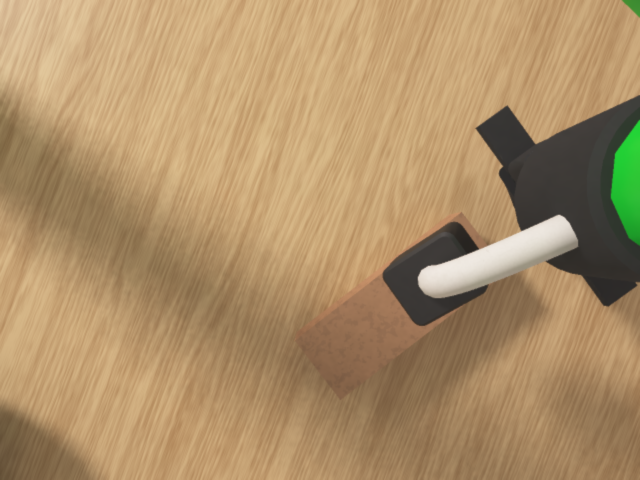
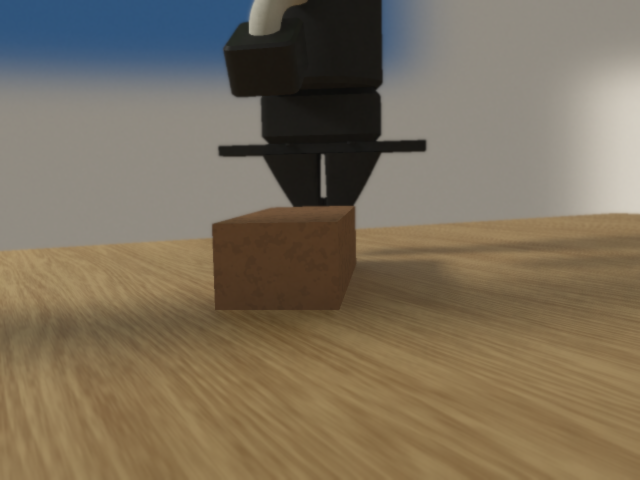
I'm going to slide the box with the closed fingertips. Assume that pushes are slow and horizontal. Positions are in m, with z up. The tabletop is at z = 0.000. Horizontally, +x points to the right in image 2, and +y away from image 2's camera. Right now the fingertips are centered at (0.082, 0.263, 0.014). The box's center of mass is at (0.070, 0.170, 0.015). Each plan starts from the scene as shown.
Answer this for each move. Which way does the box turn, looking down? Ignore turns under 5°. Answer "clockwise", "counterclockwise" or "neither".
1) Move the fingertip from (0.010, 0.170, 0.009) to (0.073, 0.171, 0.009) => neither
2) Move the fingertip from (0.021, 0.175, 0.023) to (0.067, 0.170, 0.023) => neither
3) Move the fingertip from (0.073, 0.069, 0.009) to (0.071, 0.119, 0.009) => neither
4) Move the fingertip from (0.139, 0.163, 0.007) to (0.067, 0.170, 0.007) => neither
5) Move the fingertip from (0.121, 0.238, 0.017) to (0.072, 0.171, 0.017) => counterclockwise
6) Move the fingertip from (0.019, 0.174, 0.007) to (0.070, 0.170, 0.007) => neither
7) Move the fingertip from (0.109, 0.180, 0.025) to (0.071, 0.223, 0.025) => counterclockwise
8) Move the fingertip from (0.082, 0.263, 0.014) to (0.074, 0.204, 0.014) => neither
